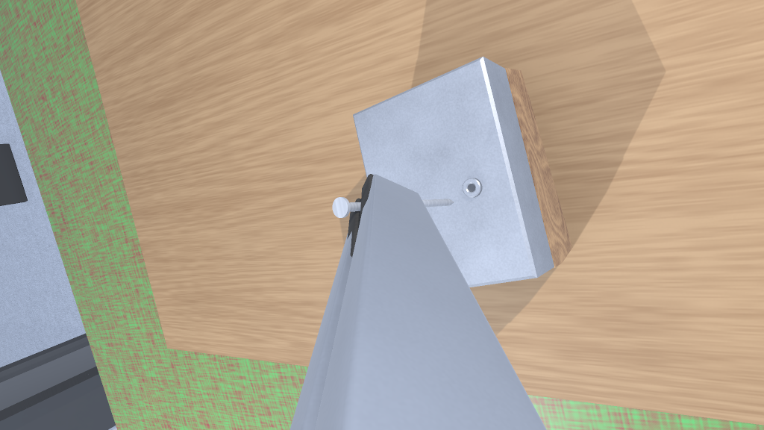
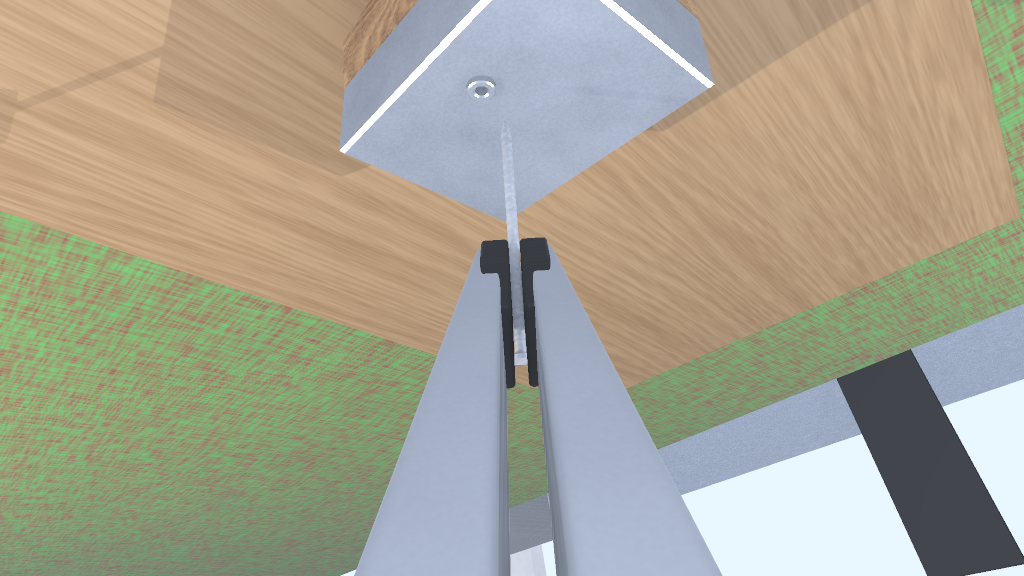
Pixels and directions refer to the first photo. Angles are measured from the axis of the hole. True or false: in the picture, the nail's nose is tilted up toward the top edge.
False
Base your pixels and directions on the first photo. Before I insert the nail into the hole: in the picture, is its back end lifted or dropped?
Lifted
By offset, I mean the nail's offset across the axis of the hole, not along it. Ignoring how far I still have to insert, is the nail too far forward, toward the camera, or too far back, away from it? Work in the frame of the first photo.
It's too far back.
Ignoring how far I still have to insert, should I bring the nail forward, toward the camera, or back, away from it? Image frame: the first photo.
I should bring it forward.
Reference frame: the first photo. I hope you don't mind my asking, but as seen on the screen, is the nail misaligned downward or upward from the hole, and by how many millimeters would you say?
Downward, 5 mm
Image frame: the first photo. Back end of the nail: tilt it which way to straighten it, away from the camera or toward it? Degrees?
Toward the camera, 3°
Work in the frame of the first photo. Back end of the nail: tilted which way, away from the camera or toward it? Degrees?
Away from the camera, 3°
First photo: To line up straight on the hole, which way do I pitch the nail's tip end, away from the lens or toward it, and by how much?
Away from the lens, 3°
